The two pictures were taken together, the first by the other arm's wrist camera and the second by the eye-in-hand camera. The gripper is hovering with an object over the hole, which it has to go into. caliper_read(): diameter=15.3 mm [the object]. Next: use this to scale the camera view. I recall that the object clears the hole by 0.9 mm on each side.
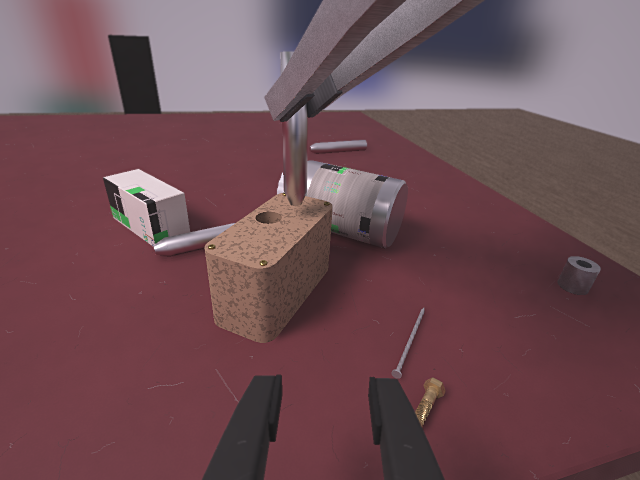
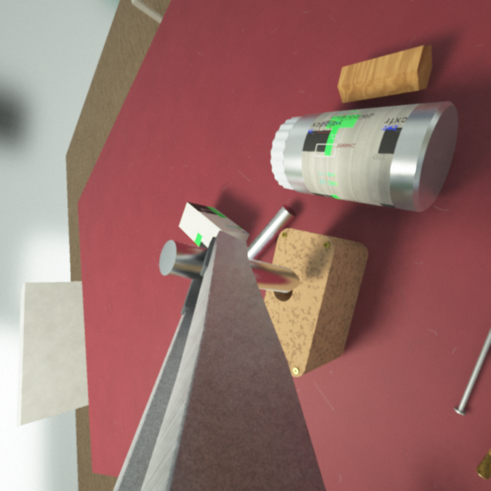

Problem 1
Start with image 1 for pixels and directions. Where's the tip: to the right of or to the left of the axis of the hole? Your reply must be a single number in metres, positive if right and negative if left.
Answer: +0.0176

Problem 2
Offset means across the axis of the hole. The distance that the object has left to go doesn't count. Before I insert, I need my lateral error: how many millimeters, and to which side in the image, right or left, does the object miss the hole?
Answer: 17.6 mm, right

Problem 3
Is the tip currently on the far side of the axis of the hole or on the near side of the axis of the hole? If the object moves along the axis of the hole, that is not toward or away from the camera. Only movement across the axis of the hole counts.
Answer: far side

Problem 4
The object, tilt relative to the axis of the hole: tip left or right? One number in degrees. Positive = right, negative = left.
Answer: +1

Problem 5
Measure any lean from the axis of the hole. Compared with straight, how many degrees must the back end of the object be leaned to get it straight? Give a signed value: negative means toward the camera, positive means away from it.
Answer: -8°
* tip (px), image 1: (295, 204)
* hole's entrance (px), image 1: (268, 217)
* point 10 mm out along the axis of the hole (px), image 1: (268, 203)
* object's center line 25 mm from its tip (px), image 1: (295, 165)
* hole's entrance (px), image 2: (282, 289)
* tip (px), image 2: (295, 281)
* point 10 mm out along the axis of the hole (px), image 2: (273, 289)
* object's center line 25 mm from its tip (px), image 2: (268, 276)
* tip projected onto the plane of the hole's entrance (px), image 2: (302, 281)
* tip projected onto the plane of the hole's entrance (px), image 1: (295, 216)

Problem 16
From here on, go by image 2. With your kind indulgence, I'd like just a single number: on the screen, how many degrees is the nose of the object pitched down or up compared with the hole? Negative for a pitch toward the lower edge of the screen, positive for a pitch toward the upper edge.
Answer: -8°

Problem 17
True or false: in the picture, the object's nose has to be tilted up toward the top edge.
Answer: True

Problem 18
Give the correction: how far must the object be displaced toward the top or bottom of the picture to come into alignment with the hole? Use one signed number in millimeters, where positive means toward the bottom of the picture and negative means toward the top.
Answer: +4.4 mm

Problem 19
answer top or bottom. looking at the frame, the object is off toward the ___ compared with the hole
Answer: top
